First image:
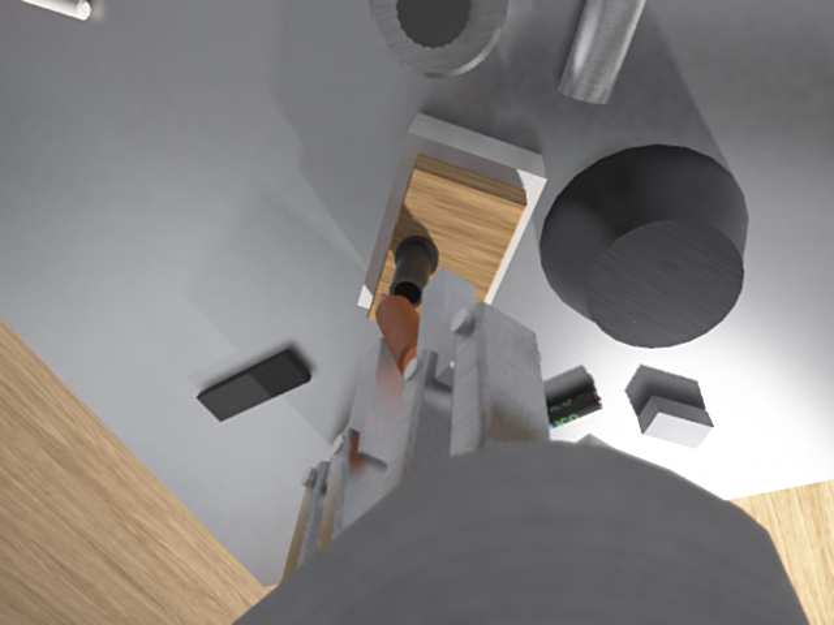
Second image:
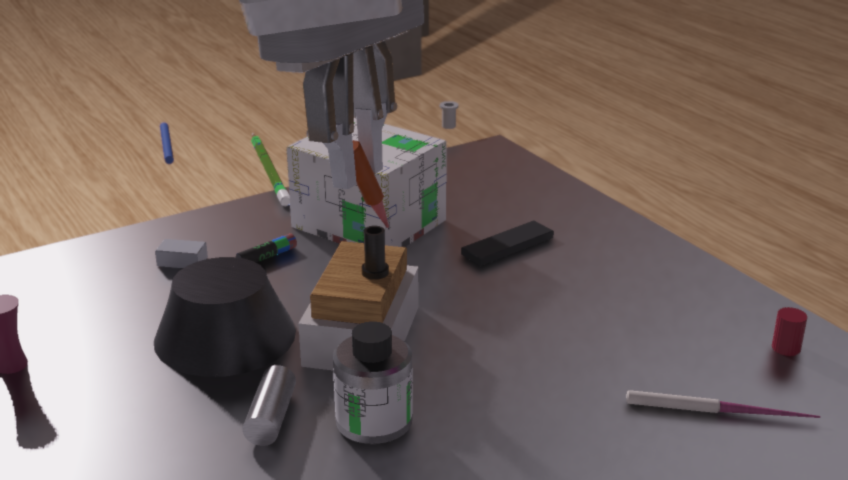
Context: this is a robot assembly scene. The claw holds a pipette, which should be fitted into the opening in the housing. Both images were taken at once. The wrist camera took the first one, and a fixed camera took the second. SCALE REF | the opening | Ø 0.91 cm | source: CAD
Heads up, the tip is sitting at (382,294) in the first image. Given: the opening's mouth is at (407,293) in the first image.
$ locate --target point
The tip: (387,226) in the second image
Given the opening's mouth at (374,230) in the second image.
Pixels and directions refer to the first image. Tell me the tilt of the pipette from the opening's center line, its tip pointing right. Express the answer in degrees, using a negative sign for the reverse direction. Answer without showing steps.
-13

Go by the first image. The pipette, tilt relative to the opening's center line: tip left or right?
Left

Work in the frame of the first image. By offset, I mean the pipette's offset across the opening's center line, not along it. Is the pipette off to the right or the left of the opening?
It's off to the left.

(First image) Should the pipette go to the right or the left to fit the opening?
It should go to the right.

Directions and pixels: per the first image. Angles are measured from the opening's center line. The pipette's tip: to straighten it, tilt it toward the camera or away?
Toward, by 22°.

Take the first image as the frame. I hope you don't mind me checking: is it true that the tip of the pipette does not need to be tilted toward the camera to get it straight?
No

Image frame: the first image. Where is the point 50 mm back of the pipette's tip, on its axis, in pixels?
(411,342)

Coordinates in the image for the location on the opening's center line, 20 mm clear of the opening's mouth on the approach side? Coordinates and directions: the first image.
(397,326)

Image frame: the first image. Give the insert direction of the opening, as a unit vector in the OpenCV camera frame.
[0.12, -0.53, 0.84]

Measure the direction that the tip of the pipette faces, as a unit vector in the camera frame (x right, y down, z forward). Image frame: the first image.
[-0.20, -0.26, 0.94]

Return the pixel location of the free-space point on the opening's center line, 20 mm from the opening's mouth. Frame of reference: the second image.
(373,199)

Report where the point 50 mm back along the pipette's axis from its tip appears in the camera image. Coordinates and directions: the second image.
(359,165)

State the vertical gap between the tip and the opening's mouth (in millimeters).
2.0 mm

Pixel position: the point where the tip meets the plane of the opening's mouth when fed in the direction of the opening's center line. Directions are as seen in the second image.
(387,229)

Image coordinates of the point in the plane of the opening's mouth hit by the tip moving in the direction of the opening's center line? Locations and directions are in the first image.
(384,291)
